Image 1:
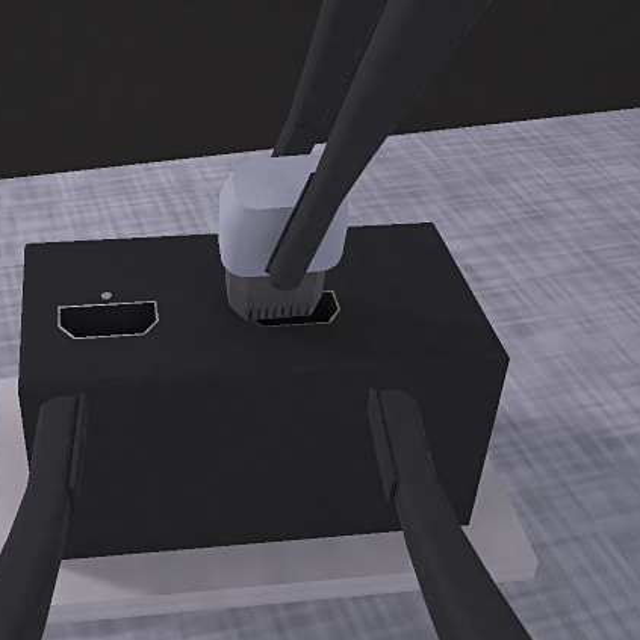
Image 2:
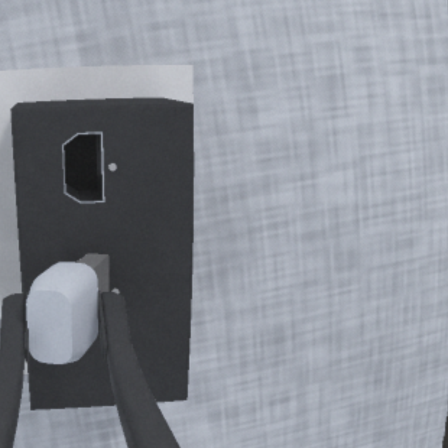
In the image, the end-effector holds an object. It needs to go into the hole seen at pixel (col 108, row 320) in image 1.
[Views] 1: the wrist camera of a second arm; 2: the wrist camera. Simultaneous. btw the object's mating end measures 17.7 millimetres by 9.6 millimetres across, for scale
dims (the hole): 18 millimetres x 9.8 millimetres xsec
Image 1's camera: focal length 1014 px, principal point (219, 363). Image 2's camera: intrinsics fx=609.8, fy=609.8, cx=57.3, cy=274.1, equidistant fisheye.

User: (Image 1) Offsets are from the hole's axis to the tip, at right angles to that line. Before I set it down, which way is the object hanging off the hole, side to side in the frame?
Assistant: Right

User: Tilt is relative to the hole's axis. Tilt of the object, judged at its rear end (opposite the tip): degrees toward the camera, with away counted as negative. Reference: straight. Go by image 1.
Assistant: 21°

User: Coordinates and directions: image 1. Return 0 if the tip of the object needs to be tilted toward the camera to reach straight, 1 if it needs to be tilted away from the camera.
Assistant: 0

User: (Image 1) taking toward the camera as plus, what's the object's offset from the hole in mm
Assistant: -4.4 mm

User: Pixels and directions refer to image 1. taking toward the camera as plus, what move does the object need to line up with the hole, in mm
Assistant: +4.4 mm
